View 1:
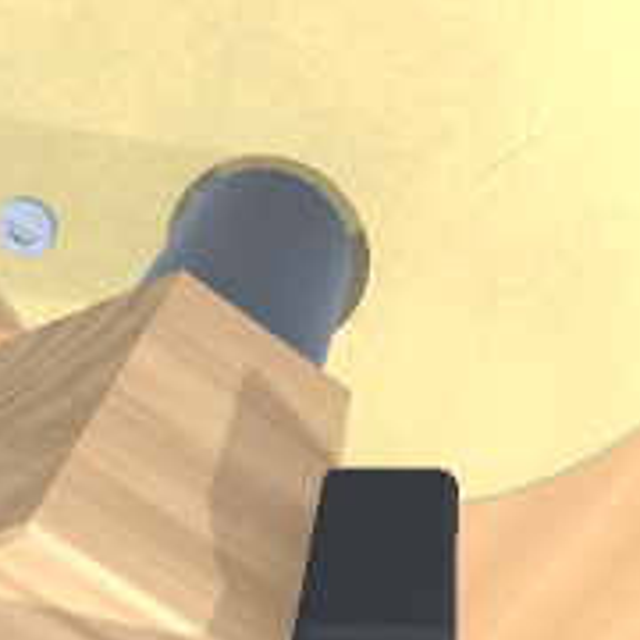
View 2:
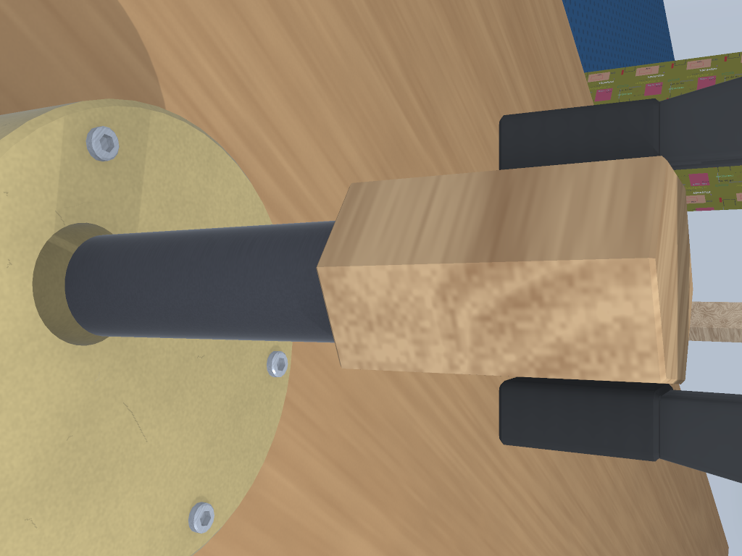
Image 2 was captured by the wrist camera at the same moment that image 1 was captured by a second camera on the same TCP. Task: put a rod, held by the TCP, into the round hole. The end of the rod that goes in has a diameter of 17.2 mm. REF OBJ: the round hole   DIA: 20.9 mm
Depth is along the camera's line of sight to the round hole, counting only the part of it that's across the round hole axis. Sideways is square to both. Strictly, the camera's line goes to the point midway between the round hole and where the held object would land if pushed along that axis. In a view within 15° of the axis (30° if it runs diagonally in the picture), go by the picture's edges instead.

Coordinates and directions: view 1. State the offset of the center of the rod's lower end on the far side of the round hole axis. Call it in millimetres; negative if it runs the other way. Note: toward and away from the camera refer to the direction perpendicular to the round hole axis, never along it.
-1.3

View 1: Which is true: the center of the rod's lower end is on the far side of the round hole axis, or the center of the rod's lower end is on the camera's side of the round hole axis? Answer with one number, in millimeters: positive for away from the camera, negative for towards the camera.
-1.3

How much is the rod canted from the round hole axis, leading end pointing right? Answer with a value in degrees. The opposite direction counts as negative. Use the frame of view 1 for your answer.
1

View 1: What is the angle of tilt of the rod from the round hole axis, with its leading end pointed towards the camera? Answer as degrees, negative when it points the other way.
-1

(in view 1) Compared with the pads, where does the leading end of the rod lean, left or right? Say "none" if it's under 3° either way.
none

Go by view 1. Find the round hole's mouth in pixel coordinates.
(268, 256)

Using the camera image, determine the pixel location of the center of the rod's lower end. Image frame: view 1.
(268, 248)

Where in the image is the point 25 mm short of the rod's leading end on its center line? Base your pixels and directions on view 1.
(232, 328)

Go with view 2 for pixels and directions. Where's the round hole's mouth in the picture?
(86, 284)

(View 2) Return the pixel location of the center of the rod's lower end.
(98, 285)

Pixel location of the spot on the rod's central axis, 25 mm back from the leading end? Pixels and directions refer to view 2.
(211, 283)

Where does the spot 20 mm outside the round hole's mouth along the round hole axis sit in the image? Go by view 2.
(172, 284)

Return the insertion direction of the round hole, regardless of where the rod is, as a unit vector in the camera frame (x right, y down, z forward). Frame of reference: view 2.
[-0.86, 0.00, 0.51]

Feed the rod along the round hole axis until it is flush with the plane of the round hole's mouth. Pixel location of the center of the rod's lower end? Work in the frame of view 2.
(92, 285)

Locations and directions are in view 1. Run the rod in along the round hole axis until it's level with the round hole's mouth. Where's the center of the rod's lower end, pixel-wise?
(270, 244)
